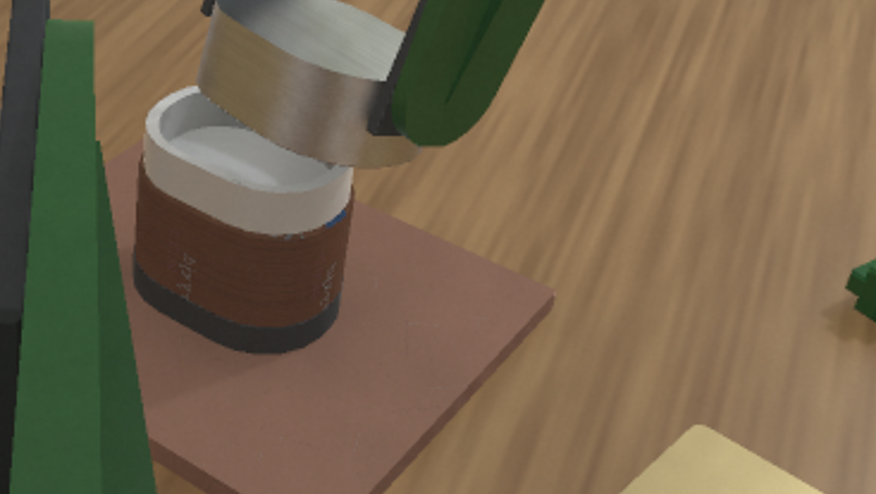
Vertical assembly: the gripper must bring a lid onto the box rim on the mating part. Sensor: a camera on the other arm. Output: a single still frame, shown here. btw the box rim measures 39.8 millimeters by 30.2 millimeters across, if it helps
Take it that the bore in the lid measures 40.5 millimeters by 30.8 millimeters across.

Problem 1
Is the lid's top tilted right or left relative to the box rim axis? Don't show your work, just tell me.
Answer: Right

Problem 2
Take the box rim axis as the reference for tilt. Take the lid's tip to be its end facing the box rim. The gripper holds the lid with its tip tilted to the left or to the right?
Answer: The tip is tilted to the left.

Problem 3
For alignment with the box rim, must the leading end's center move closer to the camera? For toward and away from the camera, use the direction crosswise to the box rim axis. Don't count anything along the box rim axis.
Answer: No

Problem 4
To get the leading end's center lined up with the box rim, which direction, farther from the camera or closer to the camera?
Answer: Farther

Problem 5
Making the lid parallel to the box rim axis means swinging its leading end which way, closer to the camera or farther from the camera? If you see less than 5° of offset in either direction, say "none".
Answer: Farther

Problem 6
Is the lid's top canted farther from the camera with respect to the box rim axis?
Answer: Yes

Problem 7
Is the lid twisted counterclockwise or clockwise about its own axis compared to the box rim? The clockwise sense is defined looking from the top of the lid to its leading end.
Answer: Clockwise

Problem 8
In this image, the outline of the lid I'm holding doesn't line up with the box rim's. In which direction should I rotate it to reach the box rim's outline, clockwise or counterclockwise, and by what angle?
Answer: Counterclockwise, 17°.
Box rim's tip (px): (249, 134)
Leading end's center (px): (305, 113)
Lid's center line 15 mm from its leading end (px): (327, 35)
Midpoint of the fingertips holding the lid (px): (323, 72)
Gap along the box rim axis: 9.9 mm
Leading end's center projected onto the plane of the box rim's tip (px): (300, 159)
